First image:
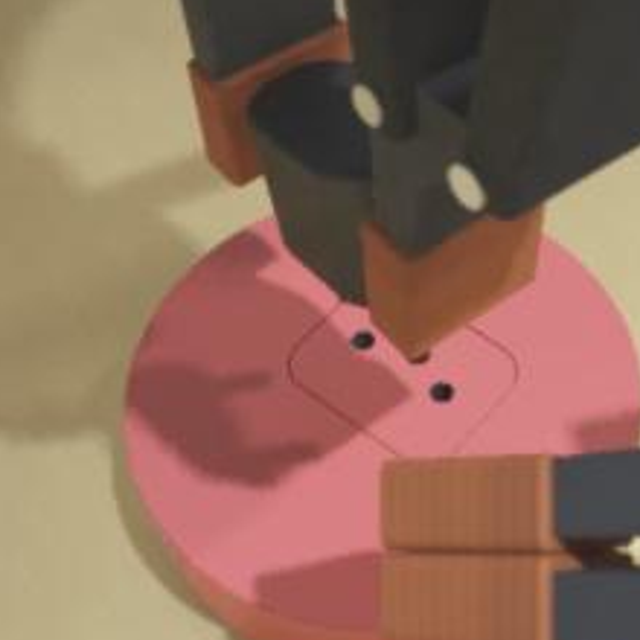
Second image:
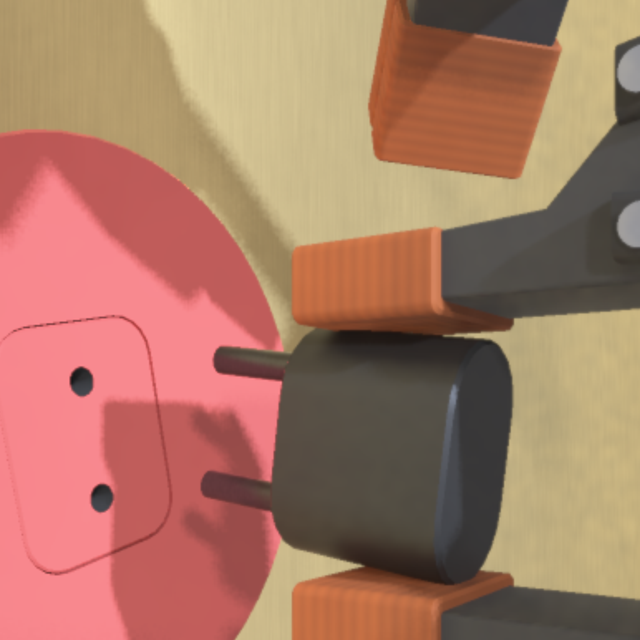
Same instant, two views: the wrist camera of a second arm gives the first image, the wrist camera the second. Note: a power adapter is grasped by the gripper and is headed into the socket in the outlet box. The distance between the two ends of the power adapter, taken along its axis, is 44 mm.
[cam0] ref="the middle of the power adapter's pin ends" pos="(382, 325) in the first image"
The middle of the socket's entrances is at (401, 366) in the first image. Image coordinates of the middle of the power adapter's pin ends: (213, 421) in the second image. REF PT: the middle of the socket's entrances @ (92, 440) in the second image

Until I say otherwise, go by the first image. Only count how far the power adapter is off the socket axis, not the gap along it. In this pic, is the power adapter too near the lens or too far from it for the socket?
Too near
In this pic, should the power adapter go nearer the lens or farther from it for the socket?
Farther
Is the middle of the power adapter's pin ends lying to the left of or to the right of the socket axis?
Left
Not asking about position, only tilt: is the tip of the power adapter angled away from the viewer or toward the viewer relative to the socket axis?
Toward
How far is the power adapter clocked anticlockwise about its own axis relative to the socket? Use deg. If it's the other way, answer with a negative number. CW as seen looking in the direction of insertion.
-12
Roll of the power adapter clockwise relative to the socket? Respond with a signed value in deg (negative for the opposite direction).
12
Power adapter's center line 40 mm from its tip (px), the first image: (344, 136)
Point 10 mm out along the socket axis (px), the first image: (400, 334)
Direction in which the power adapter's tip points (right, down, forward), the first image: [0.07, 0.50, 0.86]
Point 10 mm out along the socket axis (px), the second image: (136, 441)
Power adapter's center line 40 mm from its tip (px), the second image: (450, 460)
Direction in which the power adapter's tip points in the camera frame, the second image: [-0.85, -0.13, 0.51]
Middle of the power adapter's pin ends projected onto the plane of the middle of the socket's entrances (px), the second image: (119, 422)
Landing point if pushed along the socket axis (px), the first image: (387, 392)
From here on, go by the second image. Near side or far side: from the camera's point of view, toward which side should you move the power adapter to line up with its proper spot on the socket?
Near side
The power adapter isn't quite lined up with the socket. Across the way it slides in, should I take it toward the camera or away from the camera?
toward
